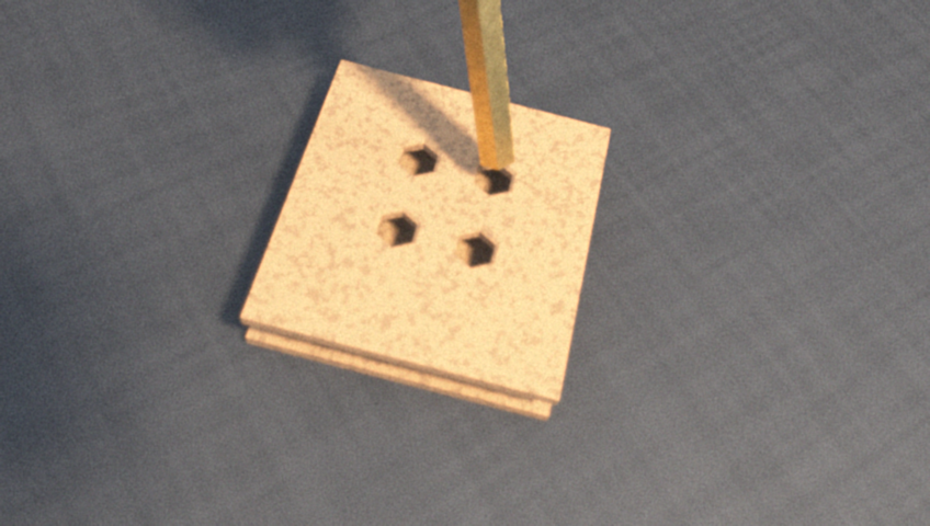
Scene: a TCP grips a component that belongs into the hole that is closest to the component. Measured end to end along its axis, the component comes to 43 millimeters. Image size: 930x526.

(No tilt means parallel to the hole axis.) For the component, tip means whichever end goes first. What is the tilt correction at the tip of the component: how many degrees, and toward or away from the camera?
13.0° away from the camera

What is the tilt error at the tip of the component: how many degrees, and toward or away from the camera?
13.0° toward the camera

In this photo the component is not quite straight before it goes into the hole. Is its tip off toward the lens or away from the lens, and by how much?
Toward the lens, 13.0°

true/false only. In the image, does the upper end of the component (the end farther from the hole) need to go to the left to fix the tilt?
false

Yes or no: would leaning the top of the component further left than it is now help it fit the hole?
no

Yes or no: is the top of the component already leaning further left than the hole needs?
yes

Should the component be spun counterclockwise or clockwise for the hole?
Clockwise

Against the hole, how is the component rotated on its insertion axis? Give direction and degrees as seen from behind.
Anticlockwise 12.7°
